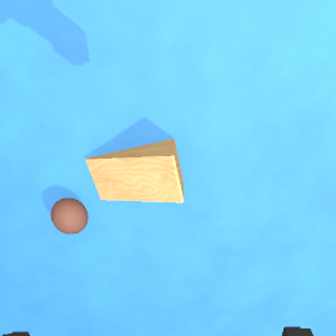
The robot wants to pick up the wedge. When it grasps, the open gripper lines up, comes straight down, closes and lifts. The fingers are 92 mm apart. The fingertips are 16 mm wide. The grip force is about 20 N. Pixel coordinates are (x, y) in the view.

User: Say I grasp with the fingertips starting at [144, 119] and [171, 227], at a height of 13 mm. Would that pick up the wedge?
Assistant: Yes
